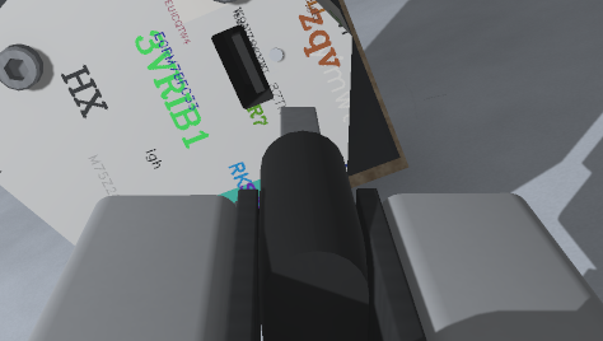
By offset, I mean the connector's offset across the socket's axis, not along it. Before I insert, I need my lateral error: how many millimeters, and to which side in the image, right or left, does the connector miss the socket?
7.7 mm, right
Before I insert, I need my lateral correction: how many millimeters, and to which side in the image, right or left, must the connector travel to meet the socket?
7.7 mm, left
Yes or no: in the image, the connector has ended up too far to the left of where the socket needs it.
No
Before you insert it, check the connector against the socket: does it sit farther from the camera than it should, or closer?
Farther
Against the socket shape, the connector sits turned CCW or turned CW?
CW
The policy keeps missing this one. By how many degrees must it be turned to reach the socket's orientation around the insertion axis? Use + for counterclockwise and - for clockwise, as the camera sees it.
21.9°
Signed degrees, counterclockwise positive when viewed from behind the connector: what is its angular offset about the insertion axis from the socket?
-21.9
